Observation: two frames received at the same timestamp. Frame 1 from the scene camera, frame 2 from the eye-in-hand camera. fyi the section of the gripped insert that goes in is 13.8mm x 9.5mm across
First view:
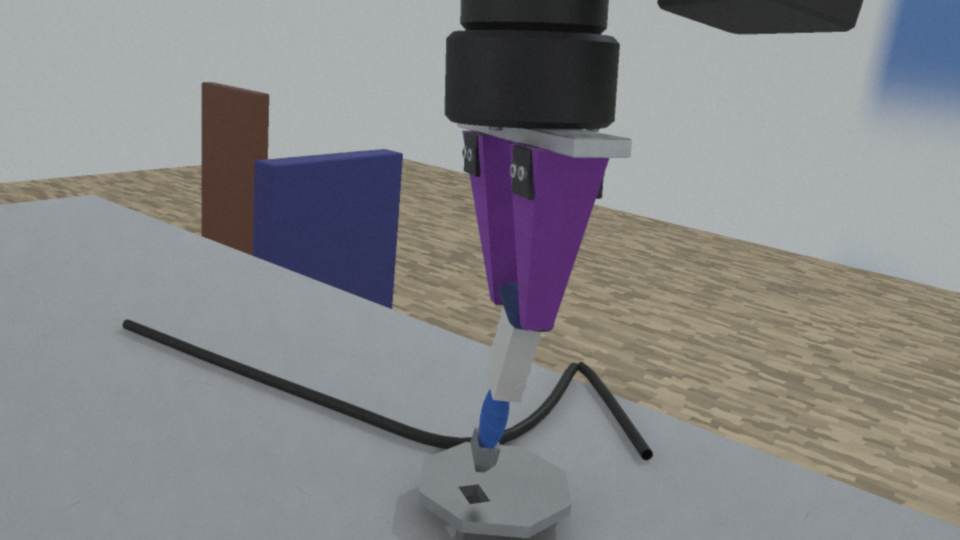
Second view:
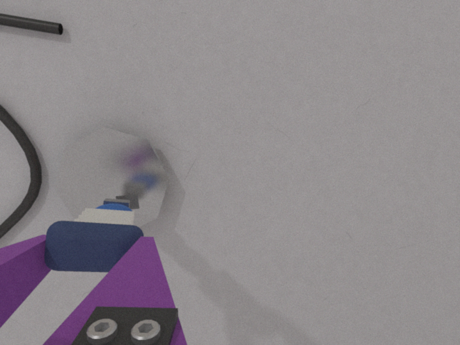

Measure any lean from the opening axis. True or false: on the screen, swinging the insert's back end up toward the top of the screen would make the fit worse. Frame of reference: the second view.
True
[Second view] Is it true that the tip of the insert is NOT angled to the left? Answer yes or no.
no
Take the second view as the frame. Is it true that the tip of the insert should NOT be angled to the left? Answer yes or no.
yes
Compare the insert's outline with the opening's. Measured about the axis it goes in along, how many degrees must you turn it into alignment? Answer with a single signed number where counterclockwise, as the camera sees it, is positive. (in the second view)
+13 degrees
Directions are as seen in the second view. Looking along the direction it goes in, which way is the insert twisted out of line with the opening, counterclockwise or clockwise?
It's twisted 13° clockwise out of line.
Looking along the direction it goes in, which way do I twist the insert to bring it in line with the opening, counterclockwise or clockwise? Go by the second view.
Twist it 13° counterclockwise.
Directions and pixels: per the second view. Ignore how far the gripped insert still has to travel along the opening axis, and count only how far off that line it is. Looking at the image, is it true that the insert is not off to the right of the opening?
Yes
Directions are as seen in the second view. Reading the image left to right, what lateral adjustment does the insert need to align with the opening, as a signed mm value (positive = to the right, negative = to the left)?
+3 mm
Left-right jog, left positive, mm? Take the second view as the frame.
-3 mm
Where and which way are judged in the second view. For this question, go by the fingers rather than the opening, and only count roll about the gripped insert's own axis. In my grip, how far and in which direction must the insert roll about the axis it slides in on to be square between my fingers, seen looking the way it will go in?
6° counterclockwise
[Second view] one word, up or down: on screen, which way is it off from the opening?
up
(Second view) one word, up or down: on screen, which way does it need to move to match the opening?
down
